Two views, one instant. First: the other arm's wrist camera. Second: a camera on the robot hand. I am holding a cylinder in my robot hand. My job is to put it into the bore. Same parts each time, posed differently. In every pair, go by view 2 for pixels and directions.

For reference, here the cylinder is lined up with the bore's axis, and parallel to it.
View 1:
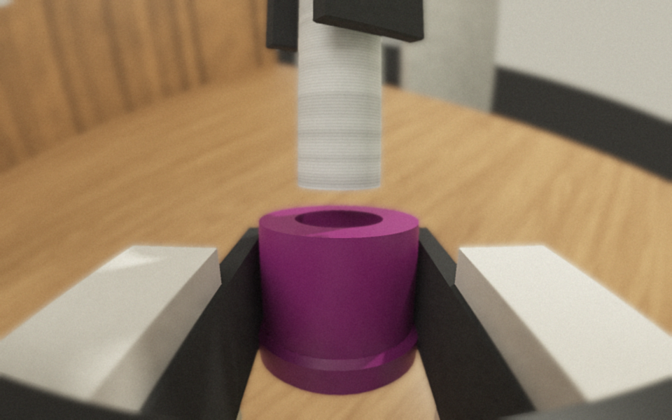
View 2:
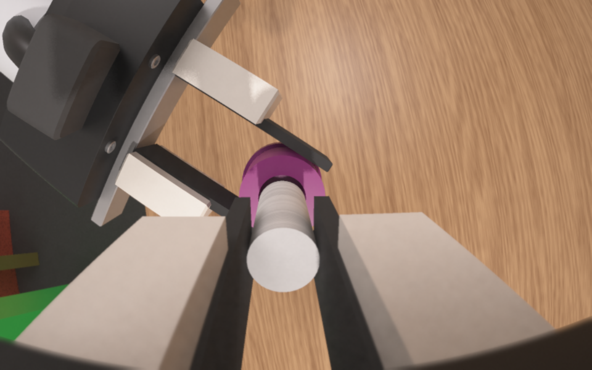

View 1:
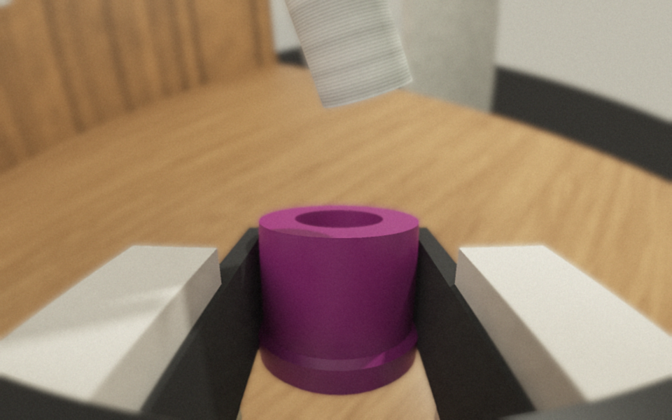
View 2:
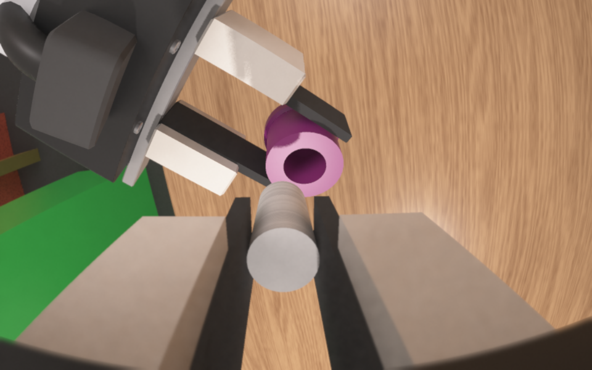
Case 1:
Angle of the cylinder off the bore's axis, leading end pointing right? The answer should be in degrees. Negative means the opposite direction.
-1
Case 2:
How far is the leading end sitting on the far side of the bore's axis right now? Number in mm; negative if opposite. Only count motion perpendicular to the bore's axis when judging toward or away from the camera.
-1.2
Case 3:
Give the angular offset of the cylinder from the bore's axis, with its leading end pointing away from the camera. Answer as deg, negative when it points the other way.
23
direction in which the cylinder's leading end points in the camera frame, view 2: [-0.05, -0.25, 0.97]
